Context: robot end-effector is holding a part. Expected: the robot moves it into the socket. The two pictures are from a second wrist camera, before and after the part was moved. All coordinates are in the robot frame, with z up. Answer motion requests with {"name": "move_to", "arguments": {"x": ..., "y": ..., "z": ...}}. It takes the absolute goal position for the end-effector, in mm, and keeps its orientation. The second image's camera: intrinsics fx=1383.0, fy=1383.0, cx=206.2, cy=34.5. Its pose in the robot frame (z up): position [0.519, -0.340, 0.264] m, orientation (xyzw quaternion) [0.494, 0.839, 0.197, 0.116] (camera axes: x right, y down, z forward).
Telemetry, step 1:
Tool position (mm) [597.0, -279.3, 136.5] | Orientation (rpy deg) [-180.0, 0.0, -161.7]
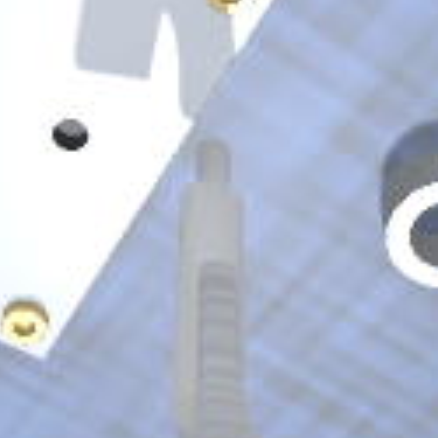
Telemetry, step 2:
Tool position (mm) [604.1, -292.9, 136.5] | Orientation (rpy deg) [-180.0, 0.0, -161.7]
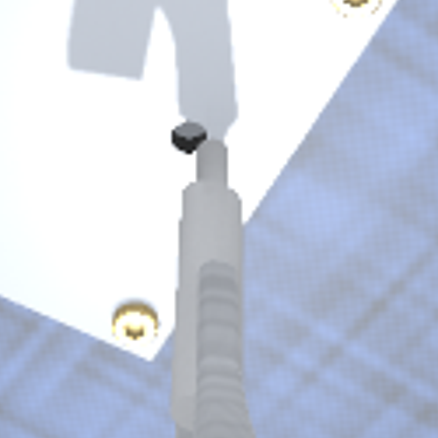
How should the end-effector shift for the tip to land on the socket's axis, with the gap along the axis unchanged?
{"name": "move_to", "arguments": {"x": 605.2, "y": -295.9, "z": 136.5}}

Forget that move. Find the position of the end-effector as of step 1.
[597.0, -279.3, 136.5]
